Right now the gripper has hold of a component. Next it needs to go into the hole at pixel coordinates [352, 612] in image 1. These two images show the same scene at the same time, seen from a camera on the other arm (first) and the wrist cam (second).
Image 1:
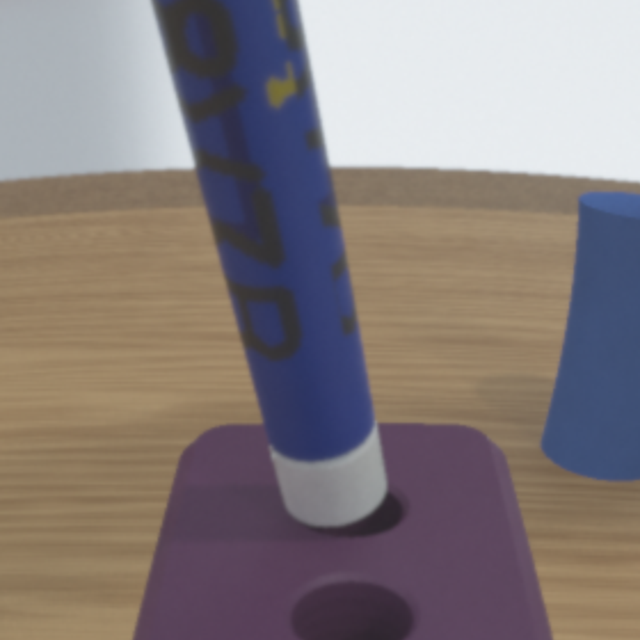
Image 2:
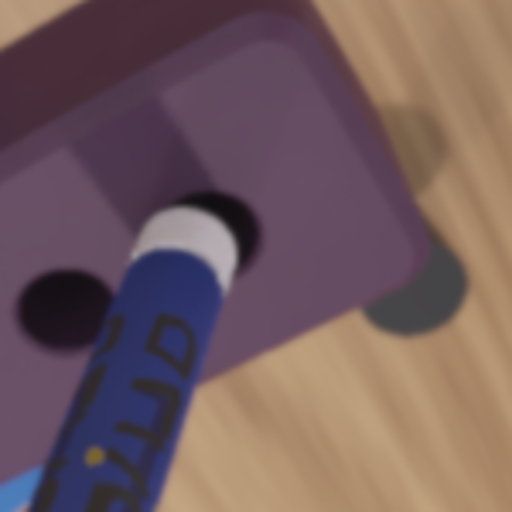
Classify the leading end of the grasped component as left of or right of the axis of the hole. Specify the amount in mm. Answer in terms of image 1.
1.6 mm left

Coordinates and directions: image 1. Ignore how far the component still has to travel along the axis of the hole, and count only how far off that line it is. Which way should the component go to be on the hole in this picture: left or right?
right

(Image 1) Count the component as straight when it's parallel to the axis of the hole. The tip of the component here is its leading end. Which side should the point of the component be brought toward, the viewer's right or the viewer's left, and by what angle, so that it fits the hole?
The viewer's left, 9°

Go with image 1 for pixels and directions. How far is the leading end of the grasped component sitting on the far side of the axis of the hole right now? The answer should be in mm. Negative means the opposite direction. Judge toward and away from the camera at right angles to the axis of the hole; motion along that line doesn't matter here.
17.1

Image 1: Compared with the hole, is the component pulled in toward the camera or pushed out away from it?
Pushed out

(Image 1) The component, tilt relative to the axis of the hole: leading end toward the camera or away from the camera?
Away

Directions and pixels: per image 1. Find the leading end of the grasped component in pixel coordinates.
(336, 496)

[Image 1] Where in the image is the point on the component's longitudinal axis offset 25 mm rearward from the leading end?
(292, 298)

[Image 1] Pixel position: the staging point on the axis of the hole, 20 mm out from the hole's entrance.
(353, 421)

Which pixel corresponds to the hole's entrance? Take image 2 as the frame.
(67, 313)

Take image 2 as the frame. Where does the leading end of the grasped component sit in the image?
(188, 247)

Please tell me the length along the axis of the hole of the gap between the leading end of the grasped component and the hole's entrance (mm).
2.3

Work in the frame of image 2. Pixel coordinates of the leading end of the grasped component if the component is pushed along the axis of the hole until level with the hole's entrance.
(187, 236)

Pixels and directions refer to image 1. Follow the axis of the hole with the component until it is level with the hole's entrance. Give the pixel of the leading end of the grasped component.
(336, 514)

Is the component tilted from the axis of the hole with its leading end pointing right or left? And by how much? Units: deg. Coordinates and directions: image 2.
14° right

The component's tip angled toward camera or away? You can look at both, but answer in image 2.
away

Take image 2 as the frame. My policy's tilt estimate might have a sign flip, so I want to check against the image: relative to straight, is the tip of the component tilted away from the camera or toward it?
The tip is tilted away from the camera.

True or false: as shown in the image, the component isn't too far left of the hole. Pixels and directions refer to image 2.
True

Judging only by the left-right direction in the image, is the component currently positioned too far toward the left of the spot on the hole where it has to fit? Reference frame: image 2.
No
